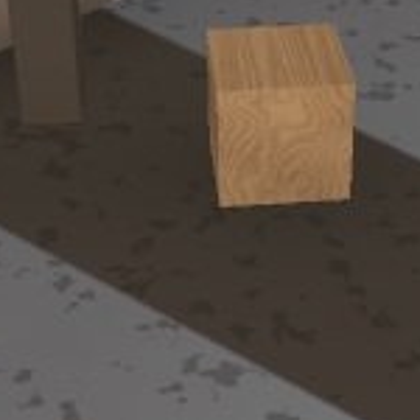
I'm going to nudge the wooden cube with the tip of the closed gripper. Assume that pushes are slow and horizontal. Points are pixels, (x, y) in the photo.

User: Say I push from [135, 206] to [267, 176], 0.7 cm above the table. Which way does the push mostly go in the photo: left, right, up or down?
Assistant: right

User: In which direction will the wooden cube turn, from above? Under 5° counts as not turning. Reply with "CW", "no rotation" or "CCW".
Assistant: CCW
